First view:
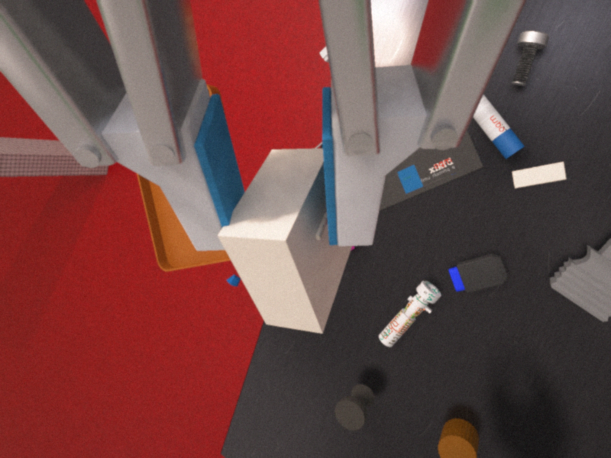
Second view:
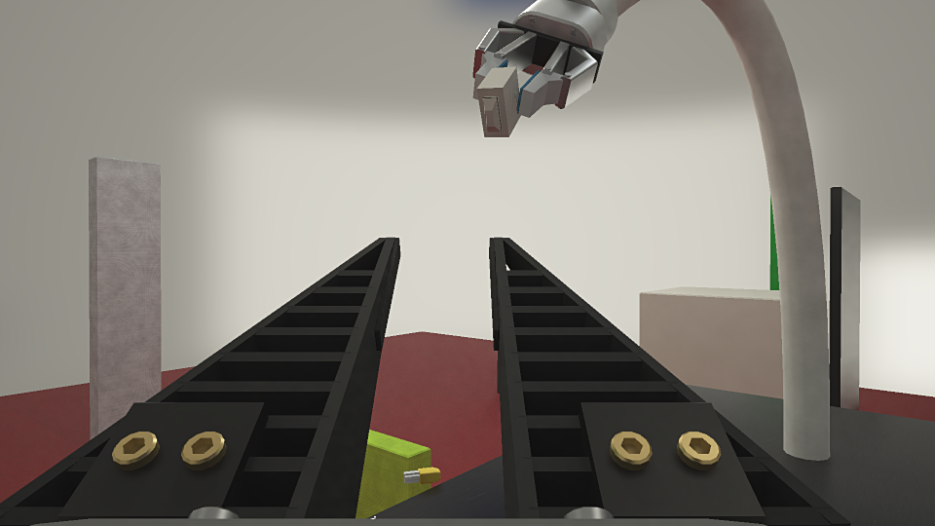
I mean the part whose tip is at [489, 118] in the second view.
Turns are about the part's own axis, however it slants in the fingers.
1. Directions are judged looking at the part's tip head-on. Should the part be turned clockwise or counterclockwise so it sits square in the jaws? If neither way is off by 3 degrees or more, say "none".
clockwise
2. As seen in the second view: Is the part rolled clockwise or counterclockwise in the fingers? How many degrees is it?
counterclockwise, 17 degrees
